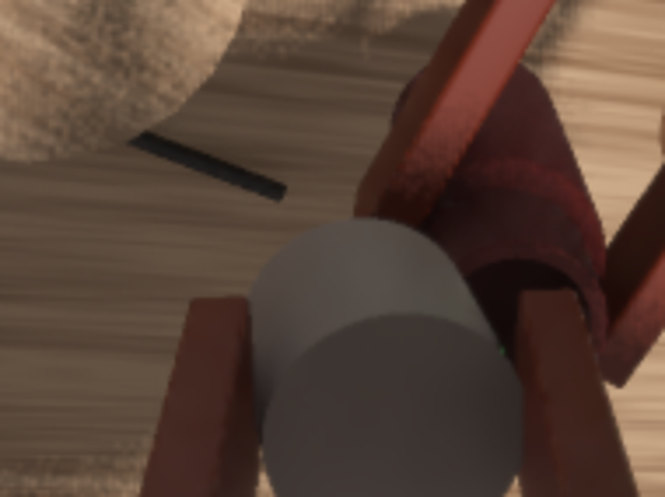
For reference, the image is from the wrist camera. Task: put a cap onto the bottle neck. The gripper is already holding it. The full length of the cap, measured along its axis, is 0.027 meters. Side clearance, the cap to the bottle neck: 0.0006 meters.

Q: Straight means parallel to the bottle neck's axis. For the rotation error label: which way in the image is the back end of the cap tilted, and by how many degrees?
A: Right, 8°

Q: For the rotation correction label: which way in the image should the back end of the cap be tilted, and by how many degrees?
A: Left, 8°

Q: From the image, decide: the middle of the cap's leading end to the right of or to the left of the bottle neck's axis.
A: left

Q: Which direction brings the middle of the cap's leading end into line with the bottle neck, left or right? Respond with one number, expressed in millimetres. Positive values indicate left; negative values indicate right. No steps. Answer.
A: -17.4

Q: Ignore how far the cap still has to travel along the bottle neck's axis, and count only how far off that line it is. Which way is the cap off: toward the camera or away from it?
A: Toward the camera, 3.1 mm.

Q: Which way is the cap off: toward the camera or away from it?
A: Toward the camera, 3.1 mm.

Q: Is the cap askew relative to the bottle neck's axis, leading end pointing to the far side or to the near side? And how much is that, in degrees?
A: 0°
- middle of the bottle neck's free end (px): (515, 329)
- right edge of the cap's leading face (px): (469, 310)
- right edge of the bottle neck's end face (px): (605, 320)
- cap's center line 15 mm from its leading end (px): (377, 384)
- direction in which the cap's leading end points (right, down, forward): [-0.18, -0.39, 0.90]
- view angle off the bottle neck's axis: 24°
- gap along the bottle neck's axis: 2.2 mm
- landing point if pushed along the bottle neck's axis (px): (357, 319)
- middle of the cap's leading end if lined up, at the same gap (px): (517, 337)
